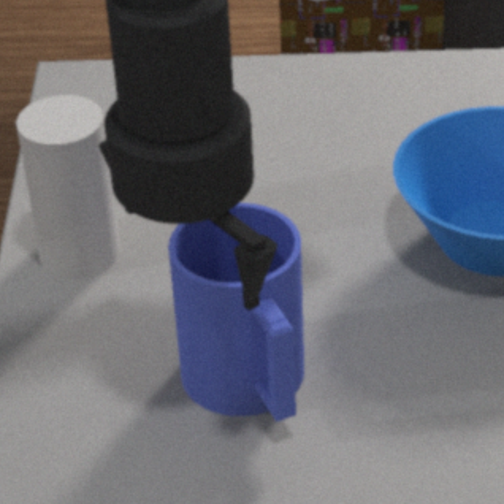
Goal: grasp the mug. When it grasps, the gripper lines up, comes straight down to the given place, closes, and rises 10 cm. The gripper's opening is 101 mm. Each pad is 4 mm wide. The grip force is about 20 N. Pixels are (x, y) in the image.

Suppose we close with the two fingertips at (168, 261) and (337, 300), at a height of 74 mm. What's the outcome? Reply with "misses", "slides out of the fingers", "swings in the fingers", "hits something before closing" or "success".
success
